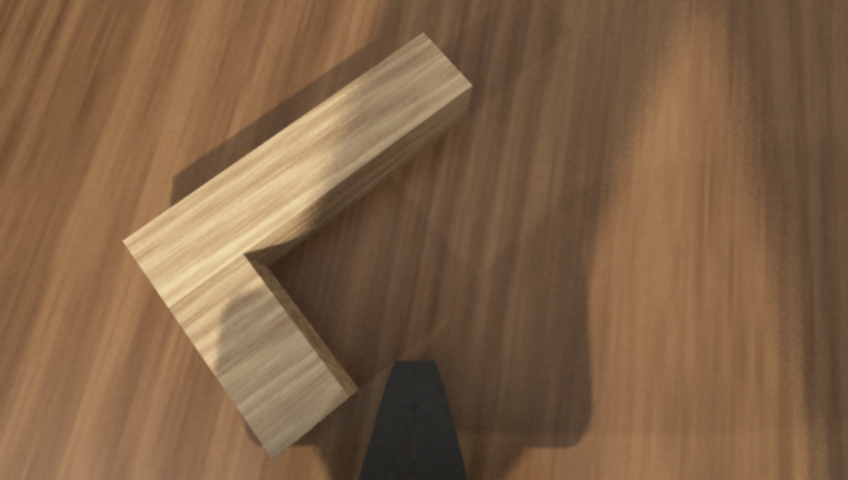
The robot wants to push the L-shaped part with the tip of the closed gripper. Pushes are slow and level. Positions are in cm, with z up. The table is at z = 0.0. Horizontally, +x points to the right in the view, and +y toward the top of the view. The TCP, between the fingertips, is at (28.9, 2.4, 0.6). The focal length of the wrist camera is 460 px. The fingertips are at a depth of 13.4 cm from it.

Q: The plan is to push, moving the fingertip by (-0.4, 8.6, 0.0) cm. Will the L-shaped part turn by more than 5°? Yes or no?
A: Yes

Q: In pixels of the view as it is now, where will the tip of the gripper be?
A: (403, 104)

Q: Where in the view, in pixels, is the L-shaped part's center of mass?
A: (301, 225)

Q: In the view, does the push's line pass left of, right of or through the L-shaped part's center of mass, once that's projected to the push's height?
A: Right of it

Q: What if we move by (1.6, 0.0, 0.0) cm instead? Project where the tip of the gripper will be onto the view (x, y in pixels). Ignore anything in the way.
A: (470, 368)
